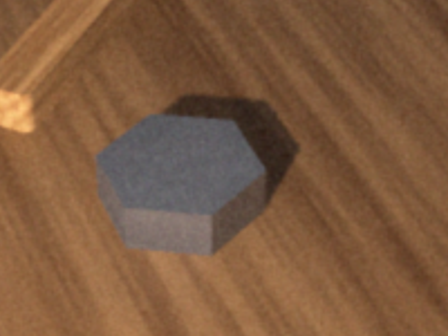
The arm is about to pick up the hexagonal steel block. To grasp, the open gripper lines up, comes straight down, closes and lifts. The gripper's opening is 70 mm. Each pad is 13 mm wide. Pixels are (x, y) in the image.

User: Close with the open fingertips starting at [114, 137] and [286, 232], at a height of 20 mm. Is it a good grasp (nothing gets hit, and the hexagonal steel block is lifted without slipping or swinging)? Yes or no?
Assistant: No
